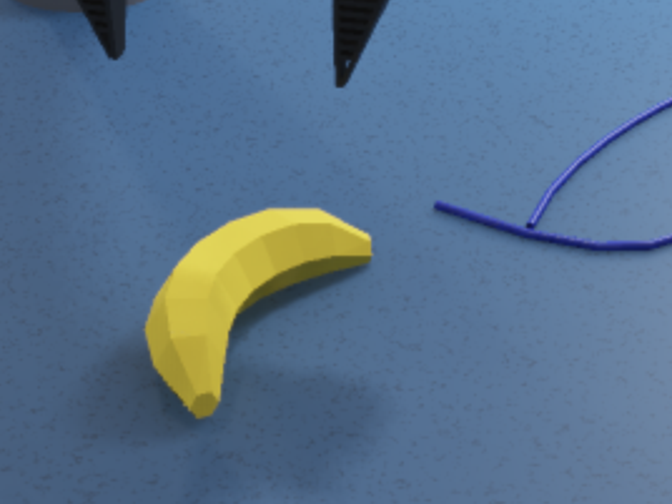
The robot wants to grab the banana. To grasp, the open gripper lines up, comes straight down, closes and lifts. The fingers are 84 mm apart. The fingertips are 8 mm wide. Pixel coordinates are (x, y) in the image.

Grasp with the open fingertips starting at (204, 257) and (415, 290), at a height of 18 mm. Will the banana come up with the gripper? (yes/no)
no
